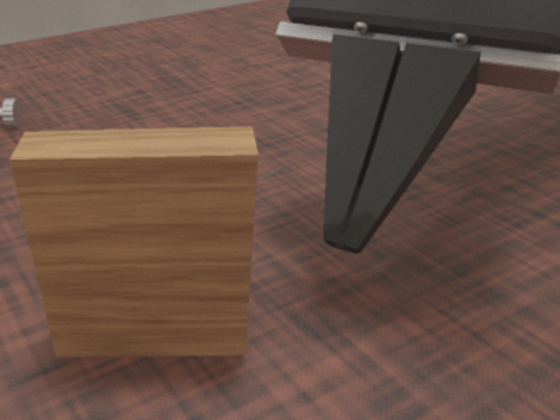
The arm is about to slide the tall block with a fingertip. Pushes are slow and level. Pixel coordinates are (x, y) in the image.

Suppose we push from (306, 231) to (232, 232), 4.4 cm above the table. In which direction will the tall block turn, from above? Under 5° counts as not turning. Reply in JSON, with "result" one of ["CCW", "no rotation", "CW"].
{"result": "no rotation"}
